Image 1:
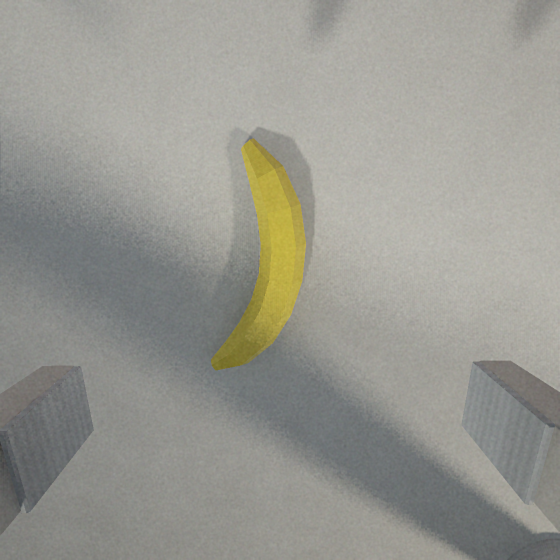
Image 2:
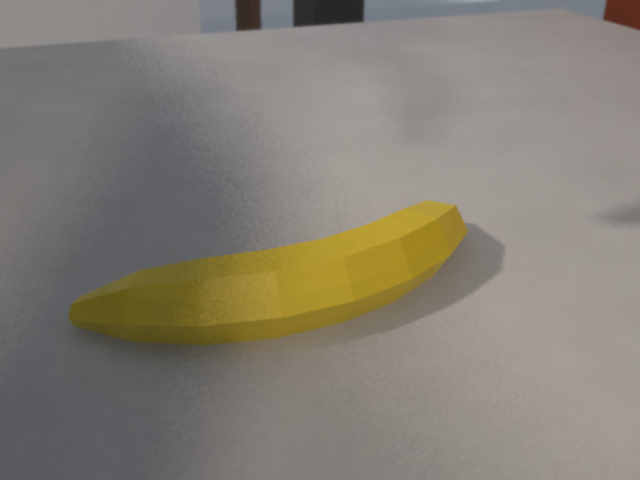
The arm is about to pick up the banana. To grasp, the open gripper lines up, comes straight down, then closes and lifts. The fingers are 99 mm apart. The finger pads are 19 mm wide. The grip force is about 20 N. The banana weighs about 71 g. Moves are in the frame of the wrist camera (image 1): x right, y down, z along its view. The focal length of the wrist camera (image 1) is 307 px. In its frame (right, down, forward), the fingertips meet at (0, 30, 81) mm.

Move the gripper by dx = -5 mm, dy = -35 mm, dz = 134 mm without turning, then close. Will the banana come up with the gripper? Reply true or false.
true

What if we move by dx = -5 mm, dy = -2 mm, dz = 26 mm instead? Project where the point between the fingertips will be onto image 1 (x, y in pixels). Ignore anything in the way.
(264, 361)

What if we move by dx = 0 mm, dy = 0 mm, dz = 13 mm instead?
(278, 381)
